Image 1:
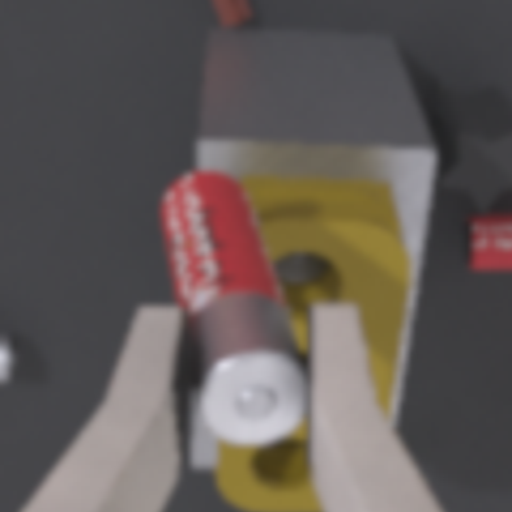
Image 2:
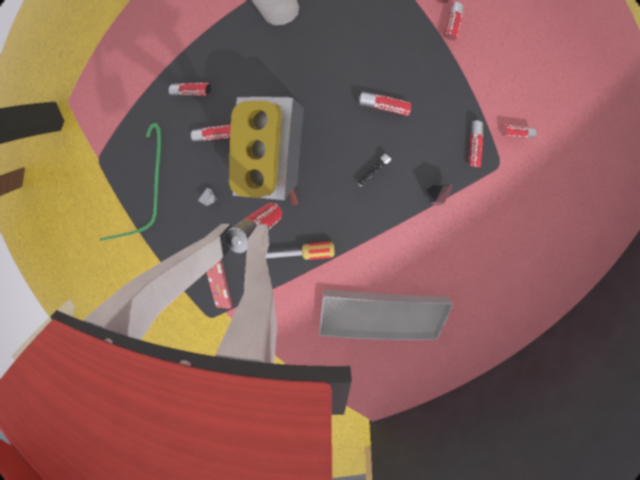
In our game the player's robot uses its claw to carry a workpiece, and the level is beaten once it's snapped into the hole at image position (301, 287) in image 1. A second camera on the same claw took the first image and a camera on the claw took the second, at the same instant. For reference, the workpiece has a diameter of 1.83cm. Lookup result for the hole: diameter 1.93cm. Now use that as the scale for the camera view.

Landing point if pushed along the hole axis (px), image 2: [275, 208]
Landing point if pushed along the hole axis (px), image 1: [208, 181]
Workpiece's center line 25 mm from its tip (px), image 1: [222, 270]
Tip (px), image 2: [272, 212]
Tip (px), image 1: [206, 209]
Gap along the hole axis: 13 mm
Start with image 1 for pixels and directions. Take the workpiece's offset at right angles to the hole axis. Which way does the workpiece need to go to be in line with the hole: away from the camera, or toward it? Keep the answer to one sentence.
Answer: It needs to go away from the camera.
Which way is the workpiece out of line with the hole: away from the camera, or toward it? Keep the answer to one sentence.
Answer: It is out of line toward the camera.
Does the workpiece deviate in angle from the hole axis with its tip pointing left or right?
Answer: Left
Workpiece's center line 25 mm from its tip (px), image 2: [260, 221]
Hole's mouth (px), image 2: [254, 179]
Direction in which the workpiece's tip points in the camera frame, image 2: [0.21, -0.39, 0.90]
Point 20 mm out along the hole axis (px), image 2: [246, 183]
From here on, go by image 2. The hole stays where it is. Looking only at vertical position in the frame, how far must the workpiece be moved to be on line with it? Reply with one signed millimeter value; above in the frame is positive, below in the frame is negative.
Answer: +29 mm
